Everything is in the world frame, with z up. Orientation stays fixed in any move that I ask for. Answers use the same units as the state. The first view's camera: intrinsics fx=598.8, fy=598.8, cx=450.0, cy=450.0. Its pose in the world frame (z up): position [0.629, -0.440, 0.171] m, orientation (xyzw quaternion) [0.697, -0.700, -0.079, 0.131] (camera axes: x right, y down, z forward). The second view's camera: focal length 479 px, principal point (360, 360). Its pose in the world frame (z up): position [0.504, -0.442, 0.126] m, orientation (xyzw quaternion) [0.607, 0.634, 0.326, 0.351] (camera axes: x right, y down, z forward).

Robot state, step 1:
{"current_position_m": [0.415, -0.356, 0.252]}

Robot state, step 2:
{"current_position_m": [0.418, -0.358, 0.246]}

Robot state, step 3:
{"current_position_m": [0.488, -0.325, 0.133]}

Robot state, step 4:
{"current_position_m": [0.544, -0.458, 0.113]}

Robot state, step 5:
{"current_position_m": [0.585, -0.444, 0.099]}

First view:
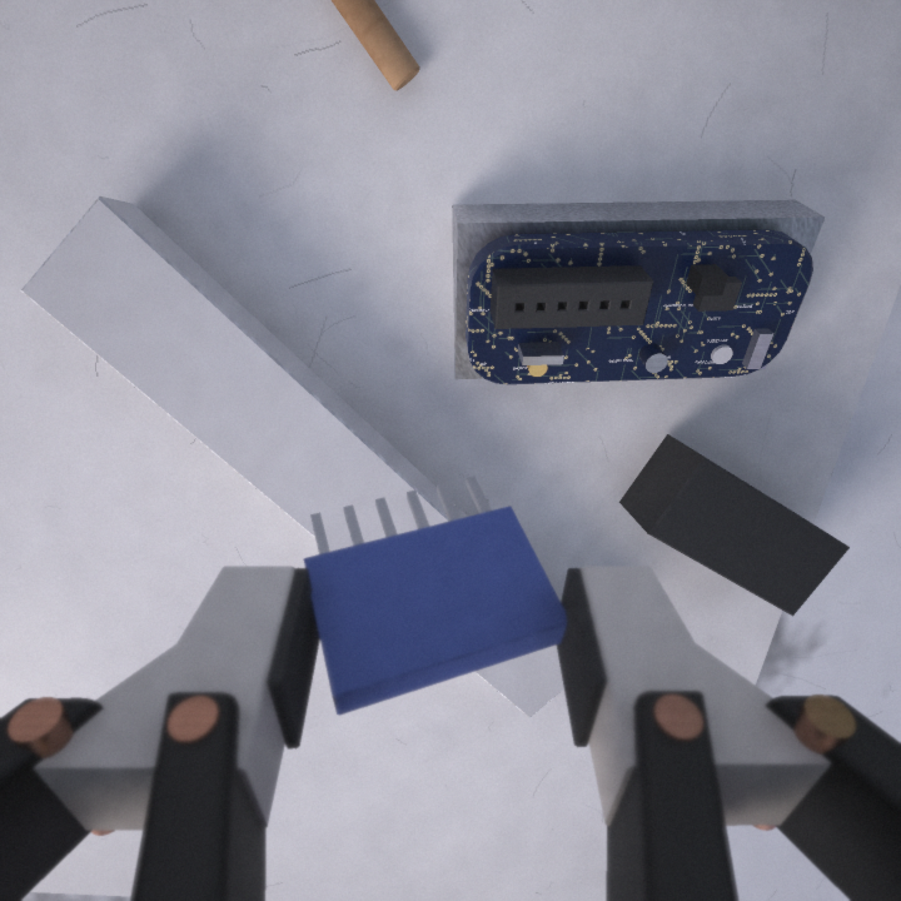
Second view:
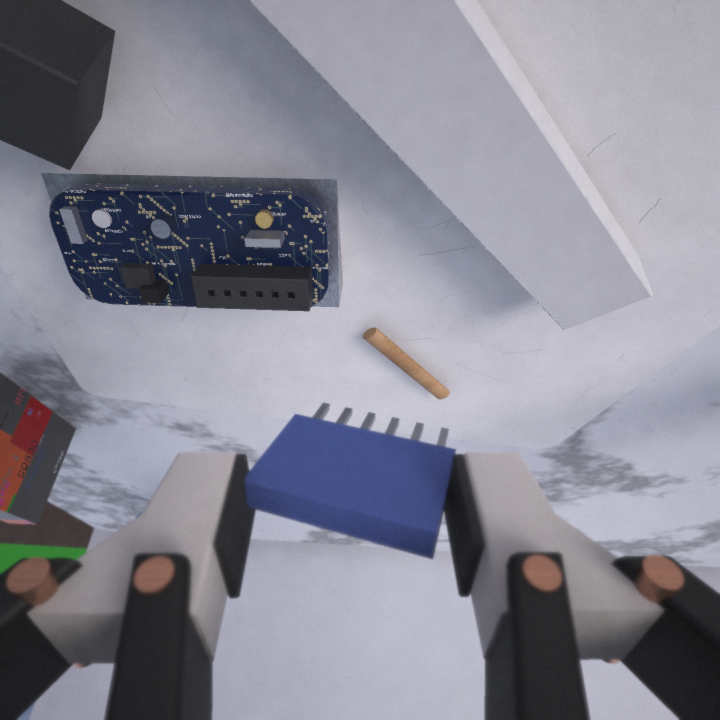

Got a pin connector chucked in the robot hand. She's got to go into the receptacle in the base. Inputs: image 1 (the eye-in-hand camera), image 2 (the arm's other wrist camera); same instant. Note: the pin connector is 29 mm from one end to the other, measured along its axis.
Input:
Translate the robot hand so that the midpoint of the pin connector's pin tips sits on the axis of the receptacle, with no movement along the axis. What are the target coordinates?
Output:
[0.589, -0.486, 0.100]
